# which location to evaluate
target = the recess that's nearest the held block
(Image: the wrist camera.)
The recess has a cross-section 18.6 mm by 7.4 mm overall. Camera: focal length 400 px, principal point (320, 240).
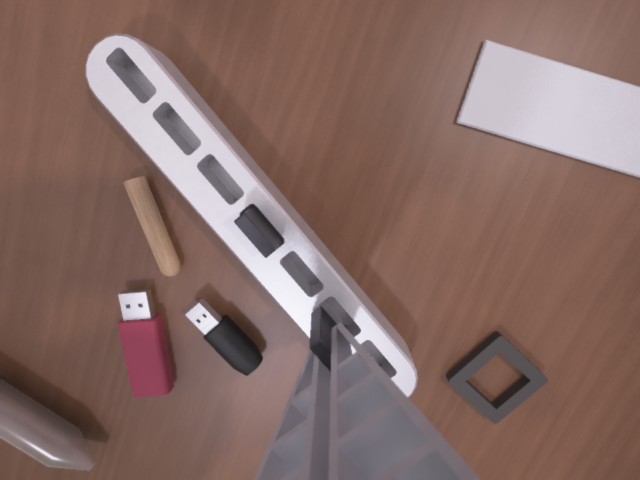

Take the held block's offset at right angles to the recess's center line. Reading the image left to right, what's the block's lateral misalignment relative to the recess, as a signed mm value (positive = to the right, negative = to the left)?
-3.9 mm
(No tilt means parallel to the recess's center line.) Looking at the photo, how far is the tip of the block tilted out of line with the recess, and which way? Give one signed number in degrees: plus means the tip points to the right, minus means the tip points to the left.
-2°
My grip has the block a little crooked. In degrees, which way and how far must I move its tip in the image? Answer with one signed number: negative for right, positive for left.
-2°
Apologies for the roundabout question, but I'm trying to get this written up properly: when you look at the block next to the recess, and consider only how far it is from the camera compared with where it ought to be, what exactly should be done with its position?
Move it closer to the camera
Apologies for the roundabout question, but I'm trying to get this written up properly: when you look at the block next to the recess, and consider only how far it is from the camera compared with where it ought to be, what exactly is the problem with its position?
It's too far from the camera
